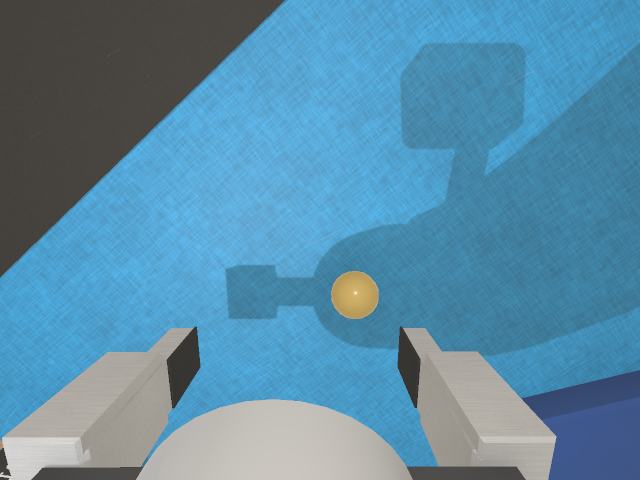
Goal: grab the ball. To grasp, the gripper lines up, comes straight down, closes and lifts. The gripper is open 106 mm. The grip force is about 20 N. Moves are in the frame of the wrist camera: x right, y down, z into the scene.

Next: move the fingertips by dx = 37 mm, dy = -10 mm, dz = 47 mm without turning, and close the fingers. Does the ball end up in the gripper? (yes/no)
yes

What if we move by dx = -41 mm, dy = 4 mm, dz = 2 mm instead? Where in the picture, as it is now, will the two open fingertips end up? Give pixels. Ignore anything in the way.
[125, 352] and [322, 351]

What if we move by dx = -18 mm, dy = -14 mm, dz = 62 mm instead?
[209, 297] and [352, 297]
